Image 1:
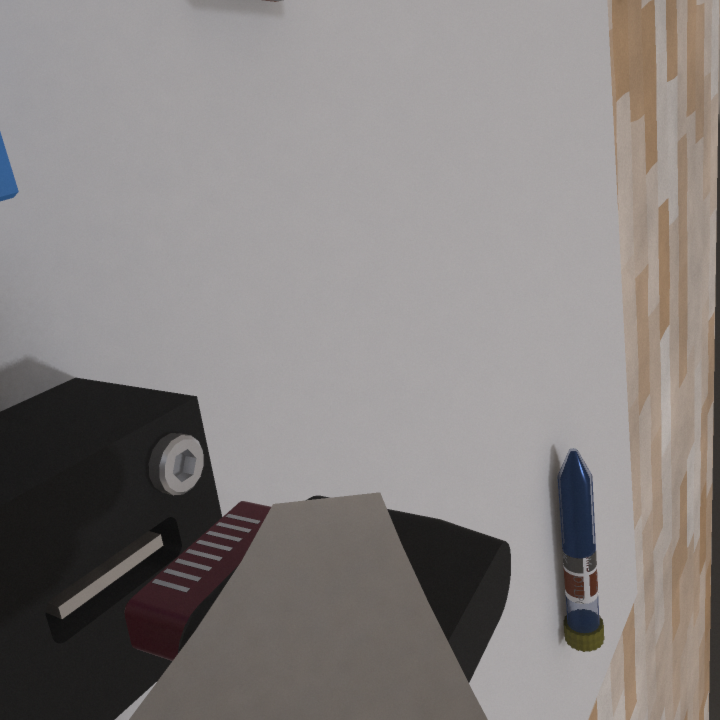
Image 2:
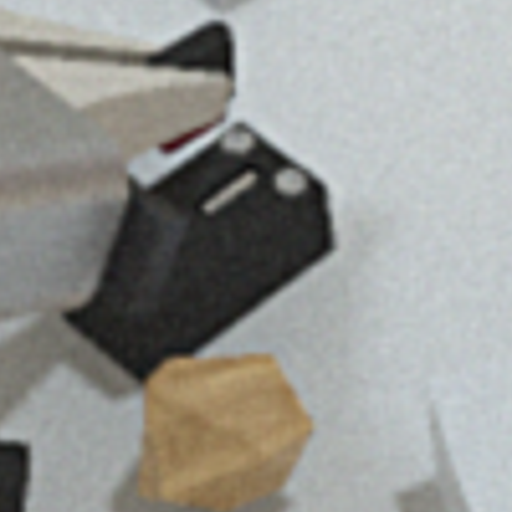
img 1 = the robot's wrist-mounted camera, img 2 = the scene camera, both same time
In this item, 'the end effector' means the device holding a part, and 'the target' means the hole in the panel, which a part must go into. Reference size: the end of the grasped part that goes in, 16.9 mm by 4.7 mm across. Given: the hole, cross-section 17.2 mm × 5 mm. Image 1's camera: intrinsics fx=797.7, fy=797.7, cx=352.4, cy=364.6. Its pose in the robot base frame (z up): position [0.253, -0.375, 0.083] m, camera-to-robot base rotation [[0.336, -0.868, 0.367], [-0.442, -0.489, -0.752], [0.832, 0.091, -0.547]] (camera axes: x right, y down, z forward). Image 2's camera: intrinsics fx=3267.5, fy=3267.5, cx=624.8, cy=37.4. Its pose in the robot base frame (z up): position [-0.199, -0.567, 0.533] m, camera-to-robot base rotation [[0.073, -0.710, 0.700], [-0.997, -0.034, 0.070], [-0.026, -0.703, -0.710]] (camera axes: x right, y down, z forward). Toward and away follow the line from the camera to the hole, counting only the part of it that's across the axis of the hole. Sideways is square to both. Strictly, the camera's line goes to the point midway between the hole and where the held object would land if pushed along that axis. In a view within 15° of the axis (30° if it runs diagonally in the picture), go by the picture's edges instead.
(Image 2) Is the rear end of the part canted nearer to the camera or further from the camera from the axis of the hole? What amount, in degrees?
1° further
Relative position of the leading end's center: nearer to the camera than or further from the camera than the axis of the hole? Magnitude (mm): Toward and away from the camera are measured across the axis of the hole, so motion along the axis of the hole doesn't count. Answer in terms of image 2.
4 mm further
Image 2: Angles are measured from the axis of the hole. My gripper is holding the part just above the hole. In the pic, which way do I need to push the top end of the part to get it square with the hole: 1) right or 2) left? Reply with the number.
2
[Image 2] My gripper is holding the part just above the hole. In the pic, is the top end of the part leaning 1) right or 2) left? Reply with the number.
1
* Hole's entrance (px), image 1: (119, 576)
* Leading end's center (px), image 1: (192, 567)
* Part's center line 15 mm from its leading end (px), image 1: (345, 608)
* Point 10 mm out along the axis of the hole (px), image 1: (190, 600)
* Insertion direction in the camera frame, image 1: [-0.83, -0.09, 0.55]
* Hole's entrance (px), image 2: (228, 189)
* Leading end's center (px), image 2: (191, 134)
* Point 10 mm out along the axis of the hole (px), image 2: (223, 157)
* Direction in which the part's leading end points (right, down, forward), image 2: [-0.08, 0.73, 0.68]
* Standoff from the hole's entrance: 14 mm
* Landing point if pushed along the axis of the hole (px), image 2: (199, 180)
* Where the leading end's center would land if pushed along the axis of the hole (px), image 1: (83, 533)
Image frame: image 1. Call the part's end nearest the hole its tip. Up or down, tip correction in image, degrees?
Up 2°
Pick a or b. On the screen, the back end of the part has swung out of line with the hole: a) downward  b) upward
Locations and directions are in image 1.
b
